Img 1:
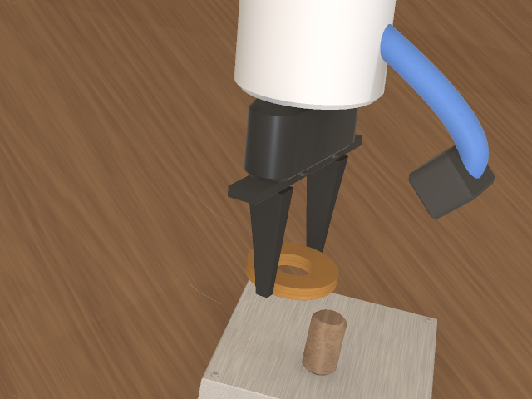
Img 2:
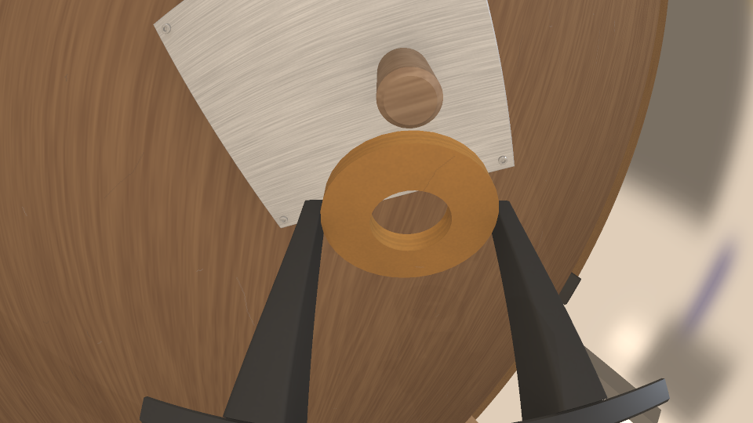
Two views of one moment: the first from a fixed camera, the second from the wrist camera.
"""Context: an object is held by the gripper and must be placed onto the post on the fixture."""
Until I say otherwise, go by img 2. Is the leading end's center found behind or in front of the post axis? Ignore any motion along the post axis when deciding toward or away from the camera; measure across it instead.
Behind

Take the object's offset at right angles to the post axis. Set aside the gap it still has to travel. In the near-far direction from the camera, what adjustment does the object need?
Move it nearer the camera.

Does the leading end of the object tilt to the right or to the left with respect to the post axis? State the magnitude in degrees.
0 deg

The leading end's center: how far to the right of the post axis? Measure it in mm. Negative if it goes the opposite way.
-4.8

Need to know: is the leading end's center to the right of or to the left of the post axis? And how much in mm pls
Left, 4.8 mm
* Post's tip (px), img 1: [330, 317]
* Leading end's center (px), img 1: [290, 275]
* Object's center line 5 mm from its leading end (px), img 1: [292, 267]
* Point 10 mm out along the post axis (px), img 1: [333, 300]
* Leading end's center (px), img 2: [409, 206]
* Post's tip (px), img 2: [410, 101]
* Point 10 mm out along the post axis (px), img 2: [413, 115]
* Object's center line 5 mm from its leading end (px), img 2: [410, 218]
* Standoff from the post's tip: 13.1 mm
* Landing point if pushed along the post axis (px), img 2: [406, 180]
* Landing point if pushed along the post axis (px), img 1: [286, 297]
